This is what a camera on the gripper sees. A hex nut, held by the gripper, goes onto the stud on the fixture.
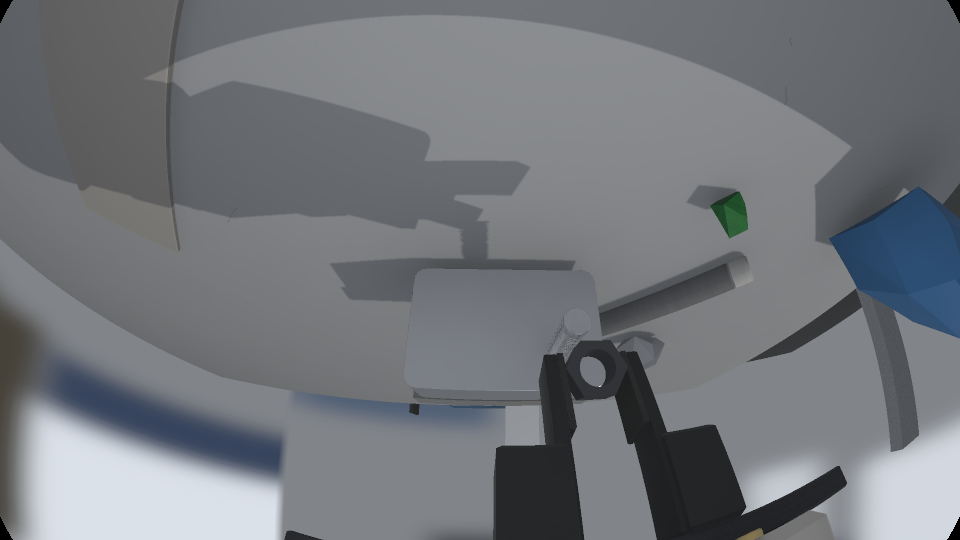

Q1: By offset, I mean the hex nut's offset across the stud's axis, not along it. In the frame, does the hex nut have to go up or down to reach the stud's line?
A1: It has to go up in the frame.
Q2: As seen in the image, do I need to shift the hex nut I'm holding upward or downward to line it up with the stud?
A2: upward
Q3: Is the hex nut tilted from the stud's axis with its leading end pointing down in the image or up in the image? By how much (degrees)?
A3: Up, 2 degrees
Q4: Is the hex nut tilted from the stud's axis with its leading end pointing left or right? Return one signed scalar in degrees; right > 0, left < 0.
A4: -1
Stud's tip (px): (577, 320)
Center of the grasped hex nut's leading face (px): (589, 373)
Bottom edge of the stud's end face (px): (579, 334)
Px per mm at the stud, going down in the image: 3.5
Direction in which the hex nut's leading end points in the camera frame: [-0.01, 0.48, 0.88]
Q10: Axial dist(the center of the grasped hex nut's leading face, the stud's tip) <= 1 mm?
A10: No
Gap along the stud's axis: 3.1 mm
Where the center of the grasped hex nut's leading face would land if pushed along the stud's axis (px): (585, 376)
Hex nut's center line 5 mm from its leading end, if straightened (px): (595, 368)
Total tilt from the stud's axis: 2 degrees
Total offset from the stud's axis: 15.2 mm
